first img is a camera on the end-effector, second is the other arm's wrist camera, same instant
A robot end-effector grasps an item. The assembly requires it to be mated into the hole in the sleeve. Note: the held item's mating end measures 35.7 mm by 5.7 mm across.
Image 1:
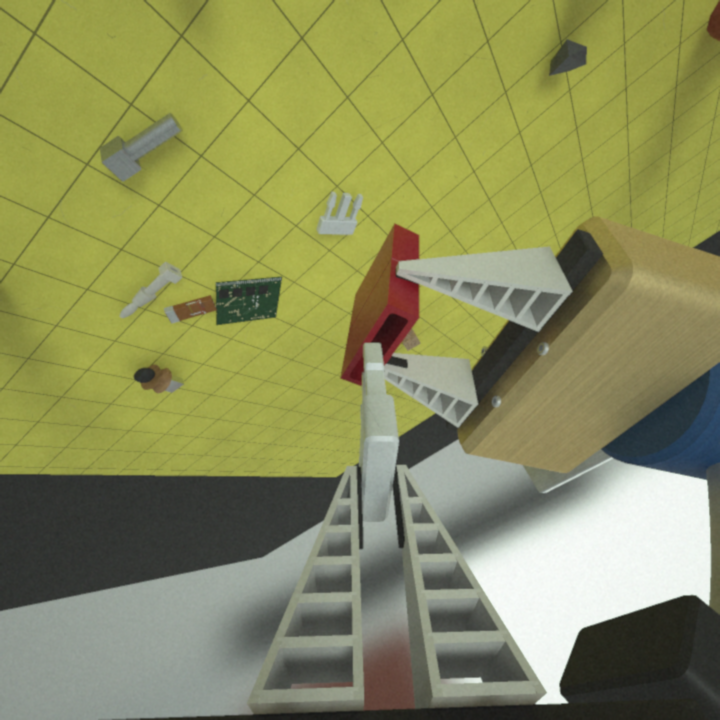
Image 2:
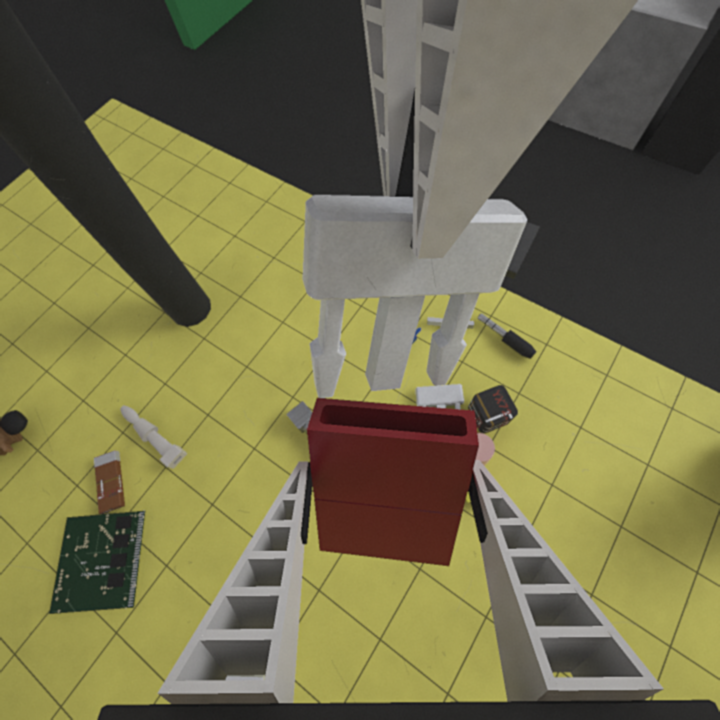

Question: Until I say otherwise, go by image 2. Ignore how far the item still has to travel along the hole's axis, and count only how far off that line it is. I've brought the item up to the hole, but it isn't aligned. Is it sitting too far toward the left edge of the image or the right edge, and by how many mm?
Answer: The left edge, 3.1 mm
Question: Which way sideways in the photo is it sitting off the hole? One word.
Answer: left
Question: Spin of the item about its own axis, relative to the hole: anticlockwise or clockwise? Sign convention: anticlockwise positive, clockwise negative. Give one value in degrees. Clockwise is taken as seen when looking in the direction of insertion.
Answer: 22
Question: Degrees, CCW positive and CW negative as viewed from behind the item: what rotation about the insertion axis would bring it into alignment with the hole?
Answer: -22°
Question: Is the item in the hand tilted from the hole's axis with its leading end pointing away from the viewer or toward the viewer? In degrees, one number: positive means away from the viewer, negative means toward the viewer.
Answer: 5
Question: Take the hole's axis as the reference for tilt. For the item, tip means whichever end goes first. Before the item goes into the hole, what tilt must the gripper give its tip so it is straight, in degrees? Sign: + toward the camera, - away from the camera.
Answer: +5°
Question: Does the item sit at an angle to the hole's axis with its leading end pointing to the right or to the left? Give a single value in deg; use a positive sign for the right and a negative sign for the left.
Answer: -8
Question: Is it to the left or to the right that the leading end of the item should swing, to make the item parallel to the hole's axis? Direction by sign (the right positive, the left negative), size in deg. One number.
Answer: 8
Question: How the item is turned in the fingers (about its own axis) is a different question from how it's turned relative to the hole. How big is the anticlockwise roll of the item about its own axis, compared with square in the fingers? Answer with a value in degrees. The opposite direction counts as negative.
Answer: -1
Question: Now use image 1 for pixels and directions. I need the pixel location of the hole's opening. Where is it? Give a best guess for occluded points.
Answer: x=376, y=350
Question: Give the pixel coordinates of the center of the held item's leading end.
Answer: x=369, y=379
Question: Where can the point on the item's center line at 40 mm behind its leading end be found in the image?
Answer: x=376, y=474
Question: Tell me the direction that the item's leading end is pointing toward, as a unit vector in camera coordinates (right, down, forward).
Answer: [-0.03, -0.64, 0.77]
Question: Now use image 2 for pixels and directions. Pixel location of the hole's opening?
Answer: x=392, y=419
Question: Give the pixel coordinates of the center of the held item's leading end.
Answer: x=382, y=382
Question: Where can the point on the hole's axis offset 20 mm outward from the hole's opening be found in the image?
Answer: x=396, y=356
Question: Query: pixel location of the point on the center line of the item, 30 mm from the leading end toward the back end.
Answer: x=406, y=274
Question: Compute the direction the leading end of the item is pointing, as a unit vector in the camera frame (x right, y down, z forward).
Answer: [-0.13, 0.74, 0.66]
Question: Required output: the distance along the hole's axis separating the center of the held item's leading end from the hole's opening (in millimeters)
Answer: 11.9 mm
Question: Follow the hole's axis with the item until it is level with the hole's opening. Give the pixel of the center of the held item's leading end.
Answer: x=380, y=418
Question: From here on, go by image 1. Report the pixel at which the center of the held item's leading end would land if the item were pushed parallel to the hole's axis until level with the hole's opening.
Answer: x=372, y=355
